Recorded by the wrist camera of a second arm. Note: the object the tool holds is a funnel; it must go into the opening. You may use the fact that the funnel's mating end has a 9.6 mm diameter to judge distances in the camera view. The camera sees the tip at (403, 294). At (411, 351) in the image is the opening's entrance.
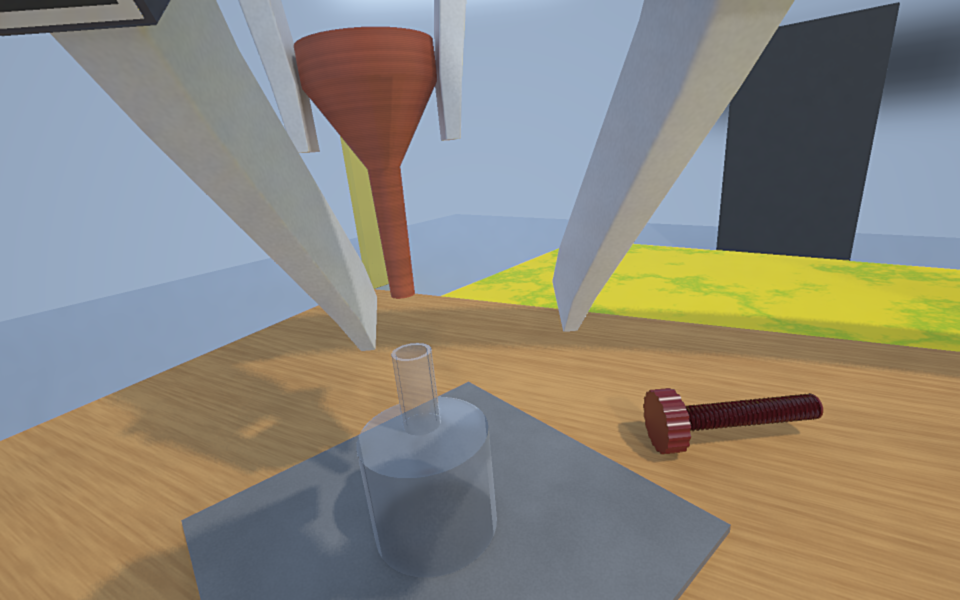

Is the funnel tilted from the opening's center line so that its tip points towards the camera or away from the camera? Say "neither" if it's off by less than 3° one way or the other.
neither

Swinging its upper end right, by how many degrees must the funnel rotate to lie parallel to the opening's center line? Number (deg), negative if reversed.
0

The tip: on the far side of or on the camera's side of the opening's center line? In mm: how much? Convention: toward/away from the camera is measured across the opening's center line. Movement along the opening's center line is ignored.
0.0 mm

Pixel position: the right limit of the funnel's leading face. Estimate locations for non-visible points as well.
(415, 293)

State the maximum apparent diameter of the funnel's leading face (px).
24 px

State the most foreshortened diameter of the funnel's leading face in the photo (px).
7 px

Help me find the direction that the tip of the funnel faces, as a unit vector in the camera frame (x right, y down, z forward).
[0.09, 0.94, 0.32]

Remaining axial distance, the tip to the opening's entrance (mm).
20.2 mm

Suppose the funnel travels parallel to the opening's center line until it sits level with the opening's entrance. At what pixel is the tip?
(411, 351)

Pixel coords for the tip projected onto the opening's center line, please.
(403, 294)
